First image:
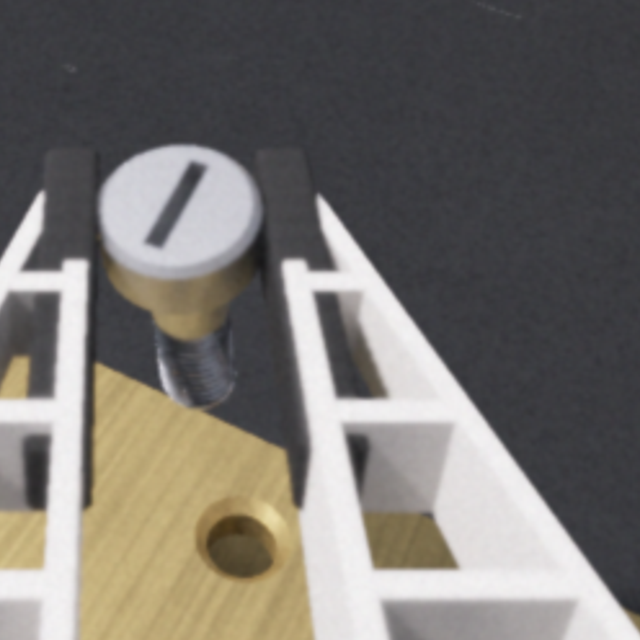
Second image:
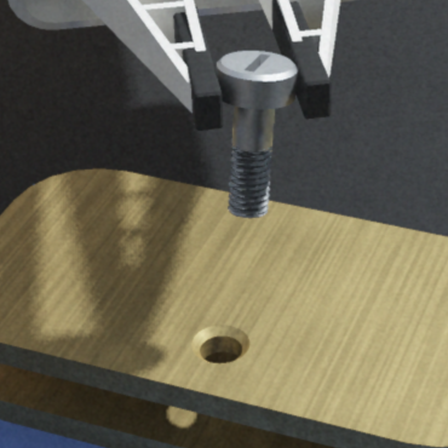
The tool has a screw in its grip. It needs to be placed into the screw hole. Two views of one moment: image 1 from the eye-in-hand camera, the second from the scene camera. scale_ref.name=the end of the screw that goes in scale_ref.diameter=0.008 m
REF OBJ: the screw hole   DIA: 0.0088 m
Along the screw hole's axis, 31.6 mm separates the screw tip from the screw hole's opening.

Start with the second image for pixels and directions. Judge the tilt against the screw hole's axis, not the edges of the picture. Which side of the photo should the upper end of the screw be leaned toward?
The left.
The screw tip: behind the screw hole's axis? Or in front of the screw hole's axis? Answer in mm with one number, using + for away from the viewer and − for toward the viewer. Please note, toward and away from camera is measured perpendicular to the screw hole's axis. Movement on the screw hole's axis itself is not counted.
+2.5
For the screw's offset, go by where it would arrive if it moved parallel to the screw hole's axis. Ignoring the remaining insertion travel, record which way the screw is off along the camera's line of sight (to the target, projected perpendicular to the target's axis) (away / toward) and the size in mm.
Away, 2.5 mm
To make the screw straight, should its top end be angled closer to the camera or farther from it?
It should be angled closer to the camera.
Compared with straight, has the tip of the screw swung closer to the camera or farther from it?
closer
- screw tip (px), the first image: x=199, y=378
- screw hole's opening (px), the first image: x=242, y=538
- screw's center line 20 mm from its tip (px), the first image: x=185, y=271
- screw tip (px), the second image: x=247, y=210
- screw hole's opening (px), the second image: x=220, y=344
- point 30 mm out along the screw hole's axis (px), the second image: x=215, y=226
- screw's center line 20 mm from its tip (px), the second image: x=254, y=115
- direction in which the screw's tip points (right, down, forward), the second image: [-0.07, 0.92, 0.40]
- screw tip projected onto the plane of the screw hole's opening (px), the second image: x=251, y=334
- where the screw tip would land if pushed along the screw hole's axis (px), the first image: x=189, y=550
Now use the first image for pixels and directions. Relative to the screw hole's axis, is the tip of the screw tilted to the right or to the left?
right
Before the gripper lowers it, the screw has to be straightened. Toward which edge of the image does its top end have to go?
Right
